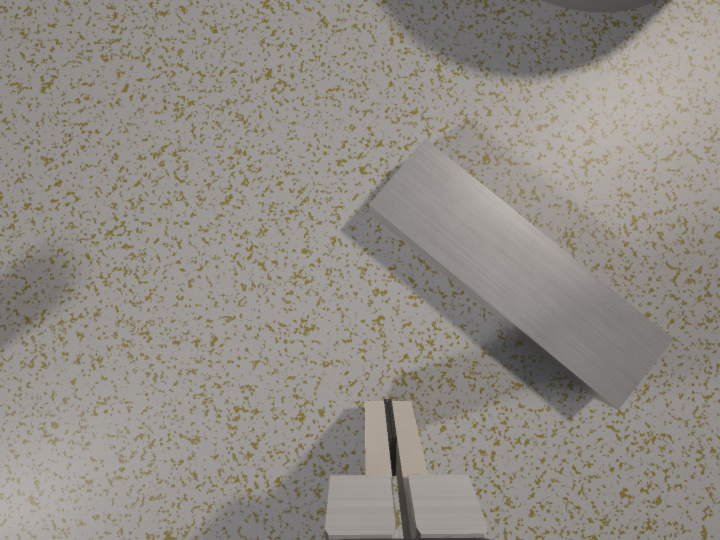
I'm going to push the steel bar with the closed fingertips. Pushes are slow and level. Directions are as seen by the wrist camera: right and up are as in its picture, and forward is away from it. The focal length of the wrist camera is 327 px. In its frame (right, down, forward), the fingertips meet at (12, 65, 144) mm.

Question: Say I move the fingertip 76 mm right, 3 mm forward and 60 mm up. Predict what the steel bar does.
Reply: It slides, and turns counterclockwise by about 30° (seen from above).
